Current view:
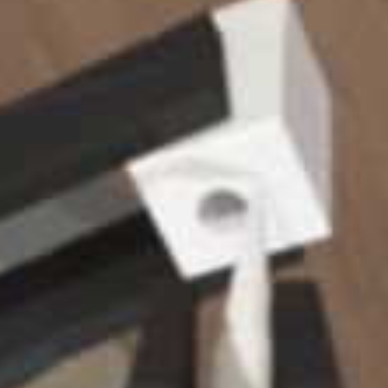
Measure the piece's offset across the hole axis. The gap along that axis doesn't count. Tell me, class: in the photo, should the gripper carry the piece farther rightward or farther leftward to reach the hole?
It should carry it farther leftward.

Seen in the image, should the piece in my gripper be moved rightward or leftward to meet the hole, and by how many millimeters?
Leftward, 4.8 mm

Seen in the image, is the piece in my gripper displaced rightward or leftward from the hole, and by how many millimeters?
Rightward, 4.8 mm

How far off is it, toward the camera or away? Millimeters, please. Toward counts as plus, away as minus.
+6.6 mm

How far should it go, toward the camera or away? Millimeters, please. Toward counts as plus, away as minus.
-6.6 mm

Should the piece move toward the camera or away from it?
away
